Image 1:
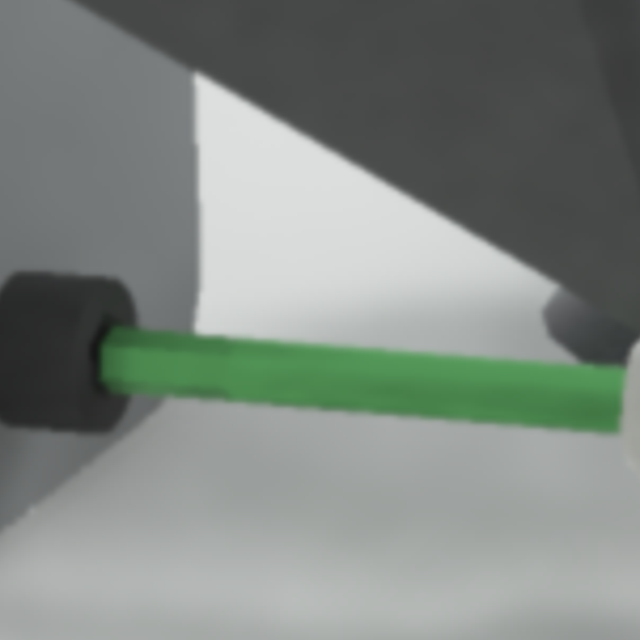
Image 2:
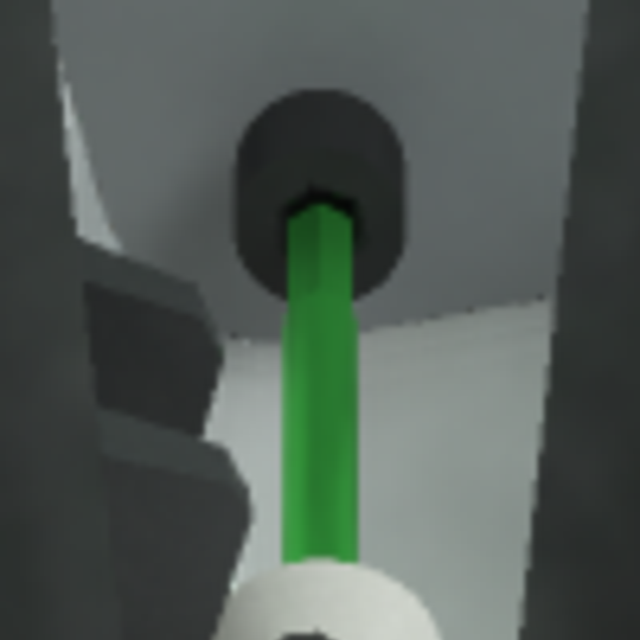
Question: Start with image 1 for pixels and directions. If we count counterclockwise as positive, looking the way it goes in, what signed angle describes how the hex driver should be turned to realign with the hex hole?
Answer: 12°

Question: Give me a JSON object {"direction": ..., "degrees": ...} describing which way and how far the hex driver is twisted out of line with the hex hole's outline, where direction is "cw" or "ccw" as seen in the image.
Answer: {"direction": "cw", "degrees": 12}
